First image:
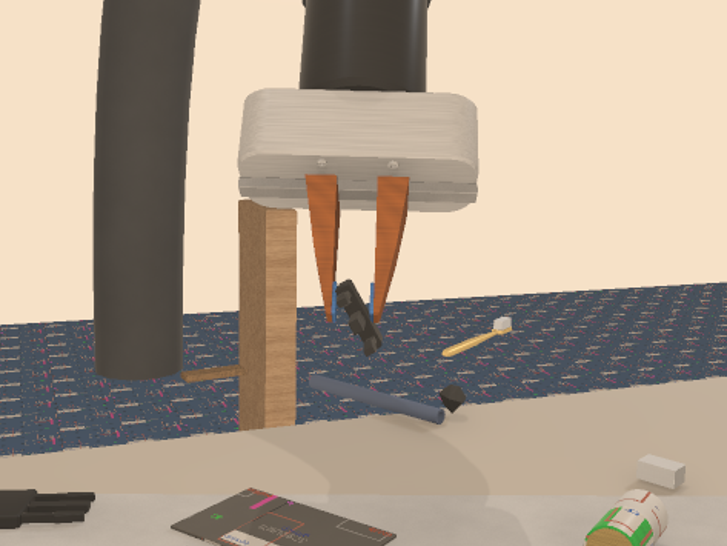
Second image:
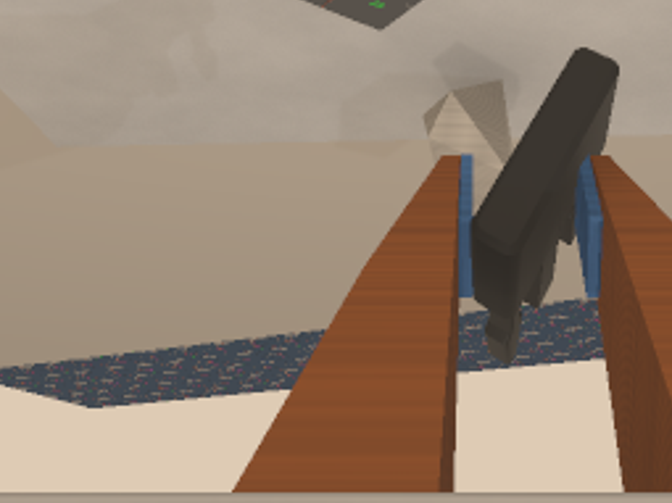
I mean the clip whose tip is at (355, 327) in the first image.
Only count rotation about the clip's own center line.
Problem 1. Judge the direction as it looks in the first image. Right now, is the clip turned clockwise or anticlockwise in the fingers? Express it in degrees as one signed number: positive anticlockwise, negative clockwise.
+30
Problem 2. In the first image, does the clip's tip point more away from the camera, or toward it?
toward
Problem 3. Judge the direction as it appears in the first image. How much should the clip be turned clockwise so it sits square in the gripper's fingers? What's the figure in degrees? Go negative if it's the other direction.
+30
